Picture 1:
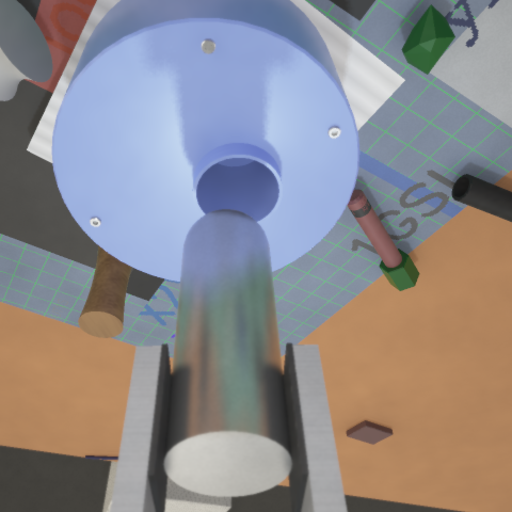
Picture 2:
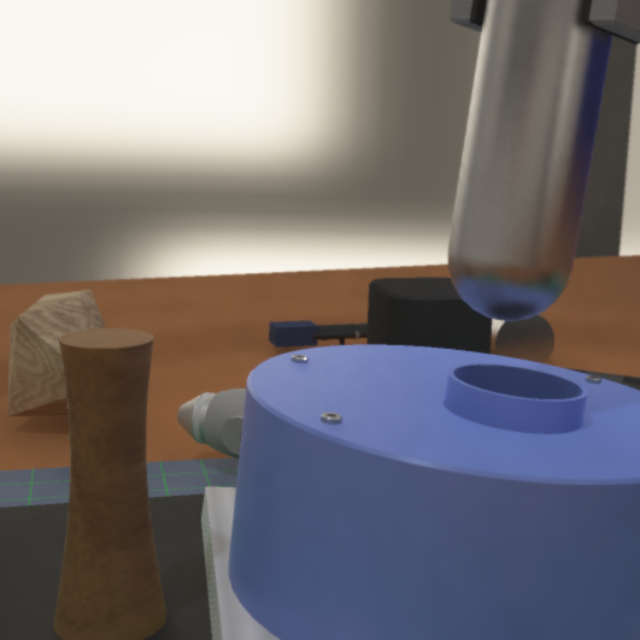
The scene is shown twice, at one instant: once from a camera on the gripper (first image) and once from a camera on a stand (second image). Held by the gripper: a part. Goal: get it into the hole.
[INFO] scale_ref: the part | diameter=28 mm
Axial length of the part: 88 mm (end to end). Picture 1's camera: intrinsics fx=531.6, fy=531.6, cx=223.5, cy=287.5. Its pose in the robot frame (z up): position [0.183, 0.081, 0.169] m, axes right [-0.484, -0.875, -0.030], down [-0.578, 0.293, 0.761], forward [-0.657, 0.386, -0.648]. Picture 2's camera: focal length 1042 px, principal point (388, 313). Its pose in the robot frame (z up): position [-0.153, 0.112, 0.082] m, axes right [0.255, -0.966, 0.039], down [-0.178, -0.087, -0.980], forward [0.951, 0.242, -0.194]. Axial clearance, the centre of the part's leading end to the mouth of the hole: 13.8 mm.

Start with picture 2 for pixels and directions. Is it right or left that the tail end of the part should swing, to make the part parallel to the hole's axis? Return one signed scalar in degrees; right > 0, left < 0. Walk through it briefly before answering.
Tip at (500, 318)
50 mm back along its center line: (536, 94)
If it were straight, that would be at (532, 93)
The difference has a component of 4.2 px right
At about 4.63 px/mm, that's 4.2 / 4.63 = 0.9 mm
Its tail end leans asin(0.9 / 50) = 1° that way, so its tip points left
Final answer: -1

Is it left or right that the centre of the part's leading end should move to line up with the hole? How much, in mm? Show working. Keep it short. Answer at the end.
Tip at (500, 318), hole at (517, 381)
Gap along the axis ≈ 13.8 mm
Pushed straight in, it lands at (491, 378)
Its miss has a component of 26.1 px left
Scale that way ≈ 4.44 px/mm
Offset = 26.1 / 4.44 = 5.9 mm
Final answer: right, 5.9 mm

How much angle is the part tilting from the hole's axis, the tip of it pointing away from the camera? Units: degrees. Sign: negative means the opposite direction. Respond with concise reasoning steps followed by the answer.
If it were straight, the part would be seen about 80° from end-on
It's seen about 83° from end-on
Its tail end leans 83 - 80 = 3° away from the camera, so its tip points toward the camera
Final answer: -3
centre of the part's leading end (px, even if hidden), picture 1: (226, 227)
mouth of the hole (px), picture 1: (237, 193)
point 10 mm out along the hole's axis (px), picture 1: (238, 211)
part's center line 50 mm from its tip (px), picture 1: (227, 336)
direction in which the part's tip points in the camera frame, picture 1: [0.00, -0.68, 0.74]
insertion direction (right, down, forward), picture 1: [-0.02, -0.71, 0.70]
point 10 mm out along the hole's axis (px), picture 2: (523, 338)
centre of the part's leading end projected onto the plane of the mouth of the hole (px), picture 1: (225, 203)

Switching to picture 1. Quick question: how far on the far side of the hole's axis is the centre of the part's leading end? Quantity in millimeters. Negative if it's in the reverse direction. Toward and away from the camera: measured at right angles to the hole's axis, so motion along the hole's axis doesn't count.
3.8

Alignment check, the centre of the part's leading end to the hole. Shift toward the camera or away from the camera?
toward
